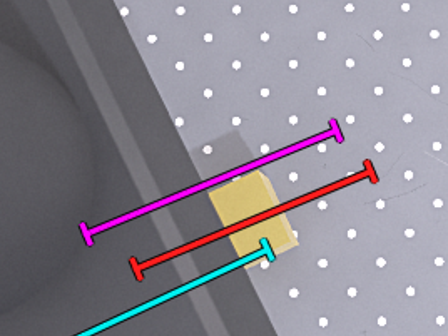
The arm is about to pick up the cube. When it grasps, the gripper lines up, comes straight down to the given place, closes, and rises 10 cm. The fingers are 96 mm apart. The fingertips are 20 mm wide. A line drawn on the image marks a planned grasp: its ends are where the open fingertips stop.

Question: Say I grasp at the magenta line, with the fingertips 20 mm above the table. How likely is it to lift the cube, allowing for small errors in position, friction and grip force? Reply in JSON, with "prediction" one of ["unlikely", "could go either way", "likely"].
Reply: {"prediction": "likely"}
